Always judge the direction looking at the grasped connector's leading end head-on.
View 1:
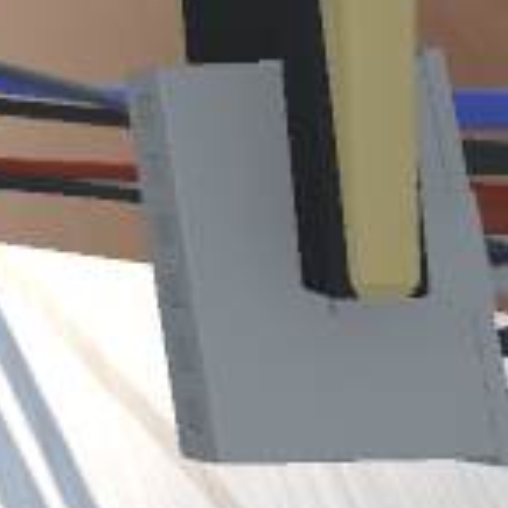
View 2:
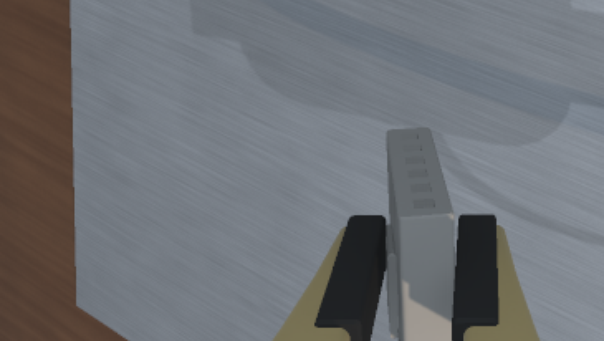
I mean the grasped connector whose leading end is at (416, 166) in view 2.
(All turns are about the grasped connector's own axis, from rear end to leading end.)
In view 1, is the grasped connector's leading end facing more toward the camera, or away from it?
toward

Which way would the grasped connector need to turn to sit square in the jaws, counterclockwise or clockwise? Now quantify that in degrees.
clockwise, 9°
